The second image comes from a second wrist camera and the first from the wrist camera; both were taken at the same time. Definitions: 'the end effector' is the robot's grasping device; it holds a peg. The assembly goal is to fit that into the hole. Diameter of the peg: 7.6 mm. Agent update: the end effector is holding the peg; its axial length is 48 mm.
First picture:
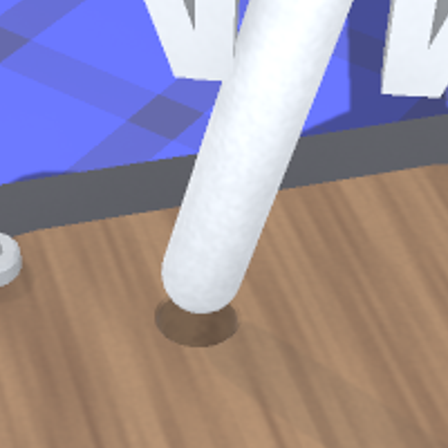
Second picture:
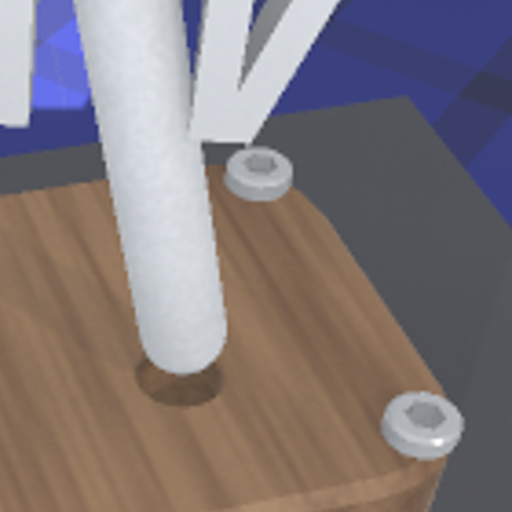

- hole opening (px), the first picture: (197, 317)
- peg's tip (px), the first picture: (191, 301)
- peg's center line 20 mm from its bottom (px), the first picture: (254, 128)
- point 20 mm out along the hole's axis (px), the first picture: (202, 137)
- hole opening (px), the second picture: (179, 375)
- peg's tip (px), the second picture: (188, 362)
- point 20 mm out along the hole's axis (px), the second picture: (209, 184)
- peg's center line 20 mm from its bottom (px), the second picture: (156, 171)
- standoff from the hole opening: 2 mm
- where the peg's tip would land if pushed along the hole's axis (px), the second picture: (186, 377)
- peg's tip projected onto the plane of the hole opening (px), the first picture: (191, 315)

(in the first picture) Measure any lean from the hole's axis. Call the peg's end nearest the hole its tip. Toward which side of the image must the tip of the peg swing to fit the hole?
Right

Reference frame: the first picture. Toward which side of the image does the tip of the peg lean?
Left

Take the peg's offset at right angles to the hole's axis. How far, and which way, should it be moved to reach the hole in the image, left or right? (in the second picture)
1 mm left

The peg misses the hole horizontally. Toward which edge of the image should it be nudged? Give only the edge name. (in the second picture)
left
